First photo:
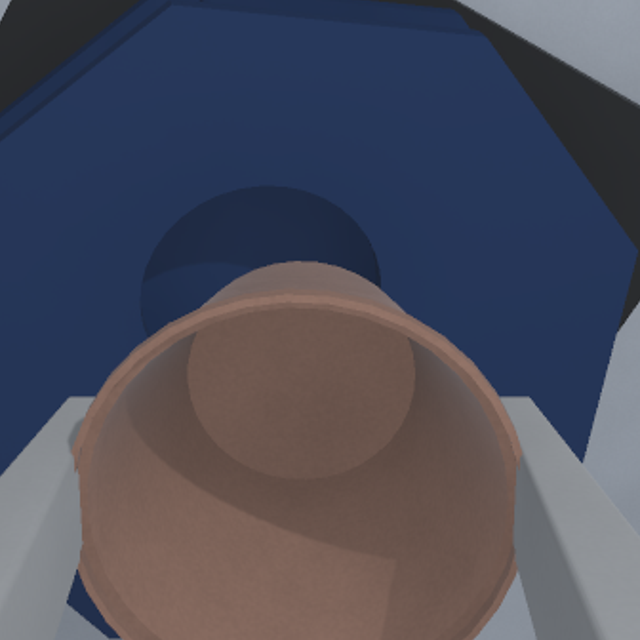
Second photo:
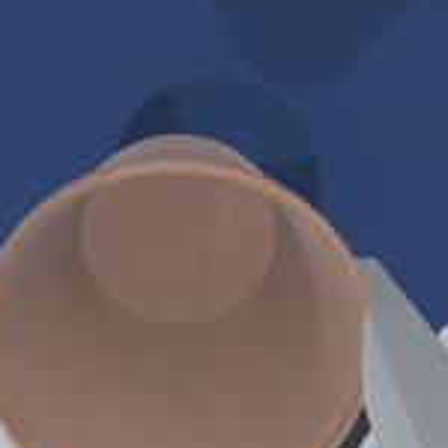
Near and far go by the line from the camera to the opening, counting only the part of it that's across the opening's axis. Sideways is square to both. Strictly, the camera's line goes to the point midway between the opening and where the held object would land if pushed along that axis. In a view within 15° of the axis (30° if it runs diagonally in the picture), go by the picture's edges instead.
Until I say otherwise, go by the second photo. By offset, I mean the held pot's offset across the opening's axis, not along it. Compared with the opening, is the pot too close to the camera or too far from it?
Too far
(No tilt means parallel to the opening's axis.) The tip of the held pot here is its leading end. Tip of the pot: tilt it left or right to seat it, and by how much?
Right by 11.6°
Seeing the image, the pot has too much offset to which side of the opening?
The left
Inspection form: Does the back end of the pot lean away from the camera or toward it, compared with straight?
The back end leans 1.7° away from the camera.
